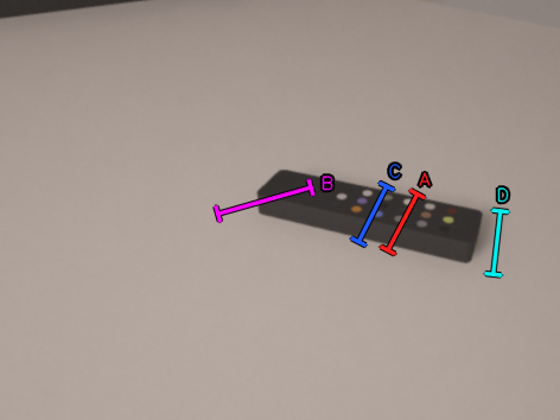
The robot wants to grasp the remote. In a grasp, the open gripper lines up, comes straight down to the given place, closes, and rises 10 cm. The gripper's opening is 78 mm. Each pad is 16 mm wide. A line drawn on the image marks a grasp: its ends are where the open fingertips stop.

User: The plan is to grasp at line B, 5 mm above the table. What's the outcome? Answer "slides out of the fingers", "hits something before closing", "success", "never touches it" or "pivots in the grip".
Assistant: hits something before closing
